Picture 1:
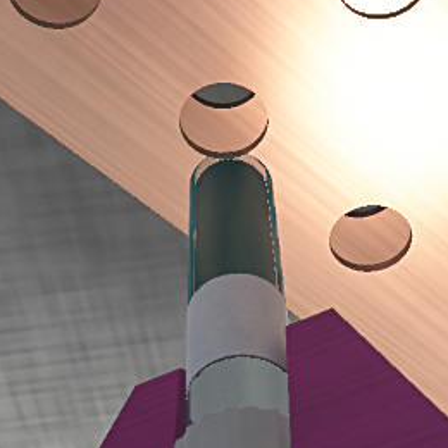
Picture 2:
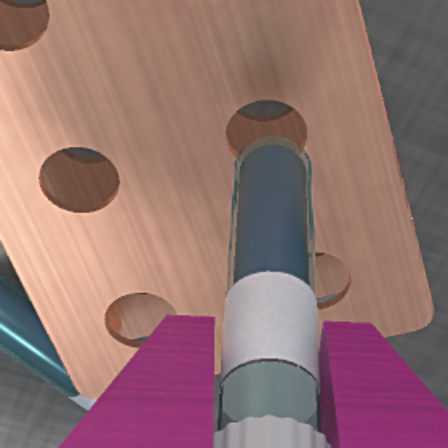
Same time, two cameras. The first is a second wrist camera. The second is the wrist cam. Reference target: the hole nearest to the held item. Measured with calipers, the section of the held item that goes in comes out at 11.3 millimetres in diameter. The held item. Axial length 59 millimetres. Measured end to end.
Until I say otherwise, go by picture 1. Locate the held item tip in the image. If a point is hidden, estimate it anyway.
[230, 183]
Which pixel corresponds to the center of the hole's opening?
[223, 121]
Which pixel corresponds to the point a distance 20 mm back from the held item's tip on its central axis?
[235, 268]
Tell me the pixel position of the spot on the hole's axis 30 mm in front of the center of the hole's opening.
[225, 249]
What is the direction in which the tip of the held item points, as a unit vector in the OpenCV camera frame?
[-0.05, -0.48, 0.88]
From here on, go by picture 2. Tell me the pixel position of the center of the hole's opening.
[266, 135]
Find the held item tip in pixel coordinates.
[272, 165]
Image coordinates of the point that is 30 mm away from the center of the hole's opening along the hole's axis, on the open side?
[273, 256]
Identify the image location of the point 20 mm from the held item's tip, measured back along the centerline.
[271, 256]
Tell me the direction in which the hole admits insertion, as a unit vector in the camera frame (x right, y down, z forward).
[-0.03, -0.53, 0.85]
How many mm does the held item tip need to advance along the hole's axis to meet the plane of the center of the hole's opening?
12.2 mm
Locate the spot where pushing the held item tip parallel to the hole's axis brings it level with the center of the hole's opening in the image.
[270, 121]
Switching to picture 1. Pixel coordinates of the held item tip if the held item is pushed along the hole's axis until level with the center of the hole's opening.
[229, 136]
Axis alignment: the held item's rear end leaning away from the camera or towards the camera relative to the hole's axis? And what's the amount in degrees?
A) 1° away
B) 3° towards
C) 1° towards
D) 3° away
B
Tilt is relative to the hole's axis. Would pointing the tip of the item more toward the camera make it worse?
No
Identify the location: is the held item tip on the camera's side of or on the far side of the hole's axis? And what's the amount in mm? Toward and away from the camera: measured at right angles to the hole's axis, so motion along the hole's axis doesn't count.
2.4 mm to the far side
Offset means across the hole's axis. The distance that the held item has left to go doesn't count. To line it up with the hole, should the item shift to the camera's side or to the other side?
the camera's side
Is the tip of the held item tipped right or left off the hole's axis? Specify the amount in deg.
1° left
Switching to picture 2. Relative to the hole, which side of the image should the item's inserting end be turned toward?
Left
